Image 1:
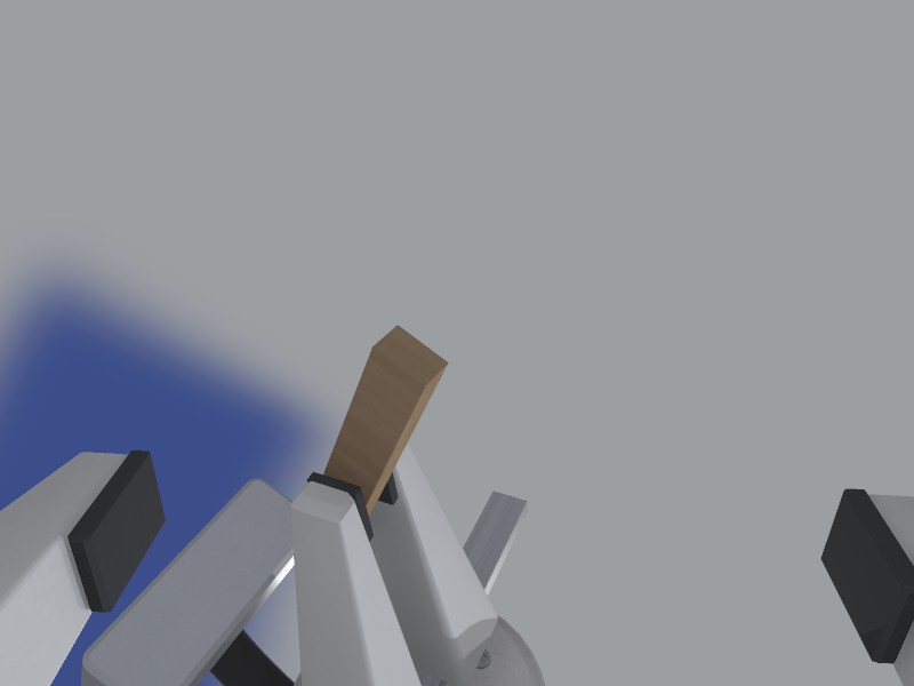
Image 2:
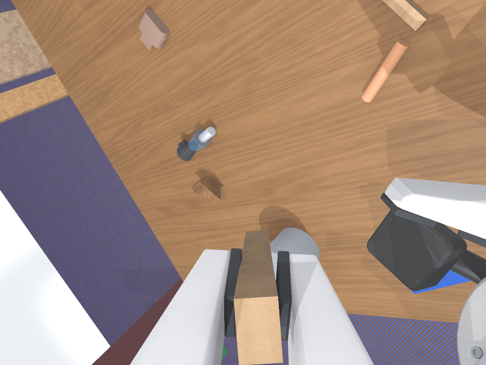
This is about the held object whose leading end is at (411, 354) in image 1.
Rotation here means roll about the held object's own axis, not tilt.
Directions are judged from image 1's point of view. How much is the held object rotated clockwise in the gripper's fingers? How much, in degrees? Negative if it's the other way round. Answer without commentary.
7
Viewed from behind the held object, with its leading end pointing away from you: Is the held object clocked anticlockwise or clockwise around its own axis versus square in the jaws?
Anticlockwise
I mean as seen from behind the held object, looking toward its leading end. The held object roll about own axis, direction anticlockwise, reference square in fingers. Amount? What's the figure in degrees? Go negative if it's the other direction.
7
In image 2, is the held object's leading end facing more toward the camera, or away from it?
Away
